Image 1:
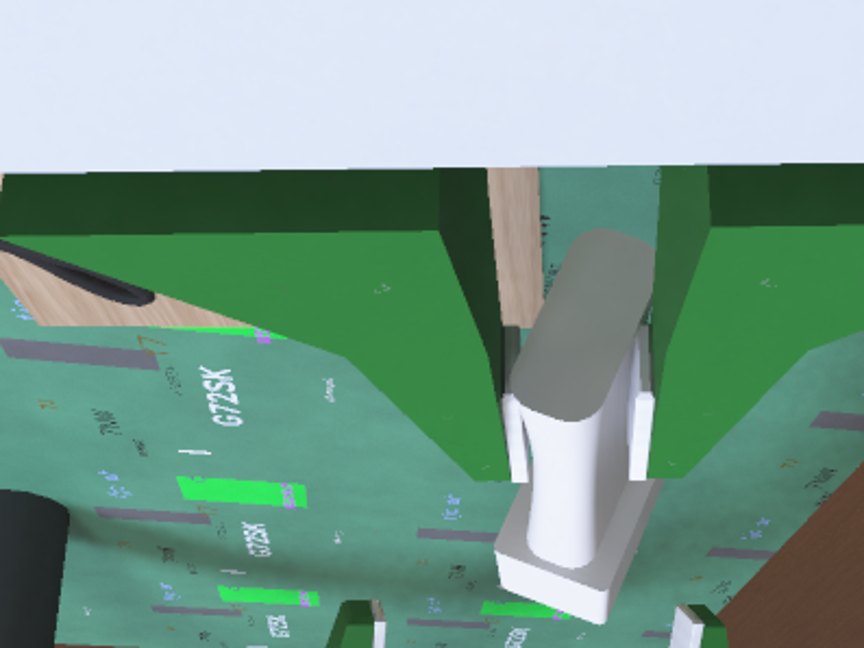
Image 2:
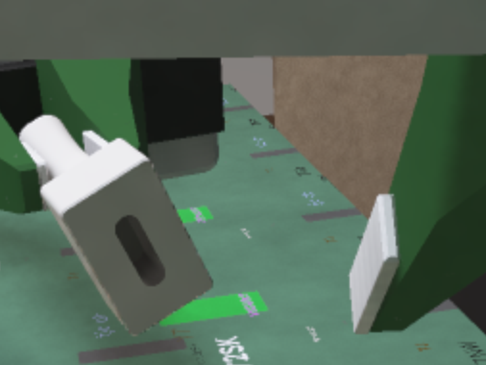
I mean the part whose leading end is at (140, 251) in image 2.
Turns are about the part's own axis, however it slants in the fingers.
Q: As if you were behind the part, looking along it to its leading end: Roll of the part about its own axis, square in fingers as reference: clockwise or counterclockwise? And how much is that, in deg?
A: 22.7° clockwise
